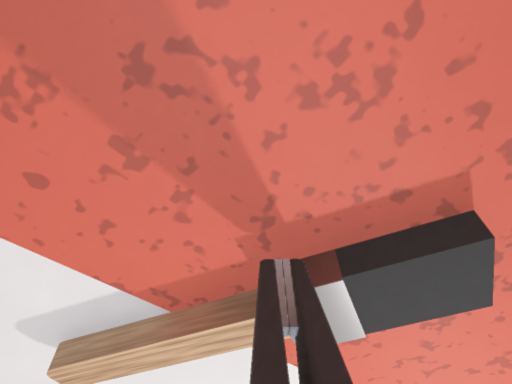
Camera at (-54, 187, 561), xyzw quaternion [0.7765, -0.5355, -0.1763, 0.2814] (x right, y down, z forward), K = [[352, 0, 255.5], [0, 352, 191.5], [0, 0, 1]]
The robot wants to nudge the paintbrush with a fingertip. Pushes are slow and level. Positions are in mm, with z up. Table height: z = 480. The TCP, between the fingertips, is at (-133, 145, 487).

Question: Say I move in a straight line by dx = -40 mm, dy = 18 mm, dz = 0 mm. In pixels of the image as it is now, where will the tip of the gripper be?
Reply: (193, 317)

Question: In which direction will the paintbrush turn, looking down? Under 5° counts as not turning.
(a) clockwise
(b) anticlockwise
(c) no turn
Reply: c
